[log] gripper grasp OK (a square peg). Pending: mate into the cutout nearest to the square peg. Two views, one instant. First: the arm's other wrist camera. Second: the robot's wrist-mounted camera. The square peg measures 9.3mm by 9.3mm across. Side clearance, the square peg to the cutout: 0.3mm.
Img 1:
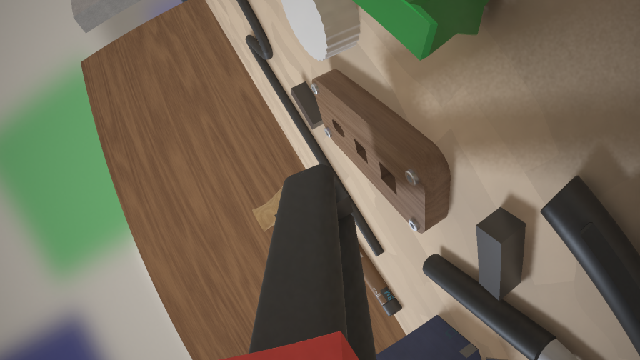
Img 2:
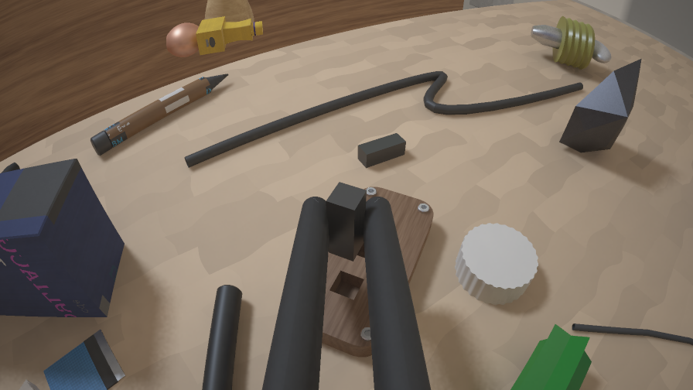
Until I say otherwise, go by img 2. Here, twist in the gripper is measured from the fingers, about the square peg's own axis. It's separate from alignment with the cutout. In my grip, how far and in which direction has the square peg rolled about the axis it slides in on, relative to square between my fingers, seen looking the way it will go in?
24° clockwise

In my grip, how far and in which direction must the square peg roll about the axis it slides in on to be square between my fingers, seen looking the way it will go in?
24° counterclockwise

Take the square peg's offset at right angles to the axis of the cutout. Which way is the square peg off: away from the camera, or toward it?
away
